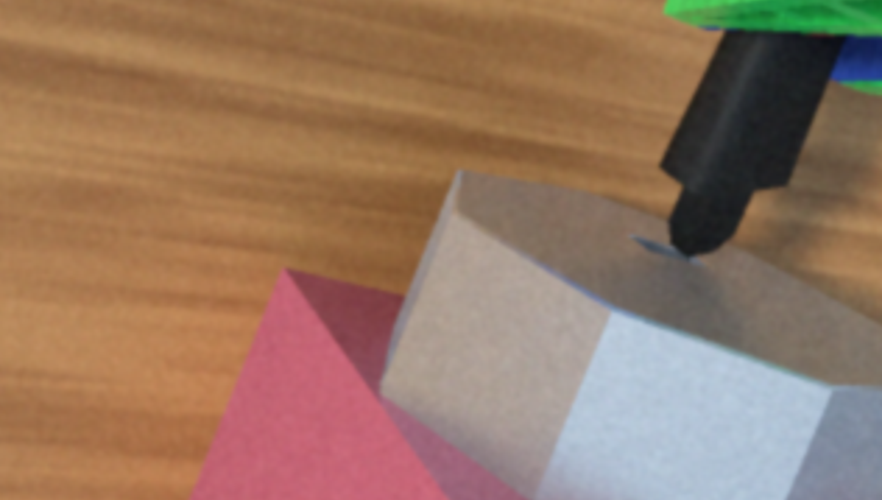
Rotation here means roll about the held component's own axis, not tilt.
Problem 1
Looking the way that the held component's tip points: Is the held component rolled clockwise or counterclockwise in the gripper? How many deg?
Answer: Counterclockwise, 30°
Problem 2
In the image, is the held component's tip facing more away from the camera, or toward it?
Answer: Away
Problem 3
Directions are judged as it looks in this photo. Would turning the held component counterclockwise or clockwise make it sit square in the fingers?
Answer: Clockwise
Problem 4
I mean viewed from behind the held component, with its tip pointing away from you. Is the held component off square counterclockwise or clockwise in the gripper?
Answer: Counterclockwise
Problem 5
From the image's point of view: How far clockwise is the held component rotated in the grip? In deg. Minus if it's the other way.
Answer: -30
